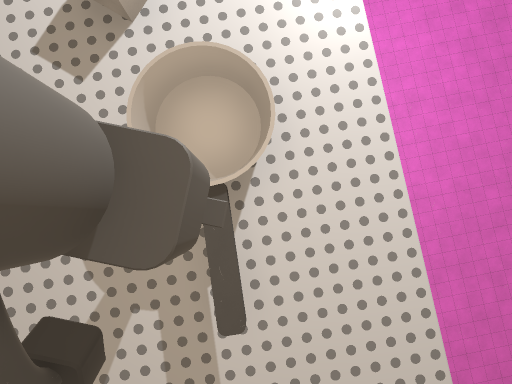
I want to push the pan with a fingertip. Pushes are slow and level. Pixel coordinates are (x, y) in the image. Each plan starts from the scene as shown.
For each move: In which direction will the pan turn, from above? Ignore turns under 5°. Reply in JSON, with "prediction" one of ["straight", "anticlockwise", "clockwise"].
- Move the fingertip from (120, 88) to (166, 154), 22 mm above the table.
{"prediction": "anticlockwise"}
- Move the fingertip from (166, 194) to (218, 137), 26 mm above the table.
{"prediction": "anticlockwise"}
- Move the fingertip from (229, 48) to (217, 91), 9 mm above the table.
{"prediction": "straight"}
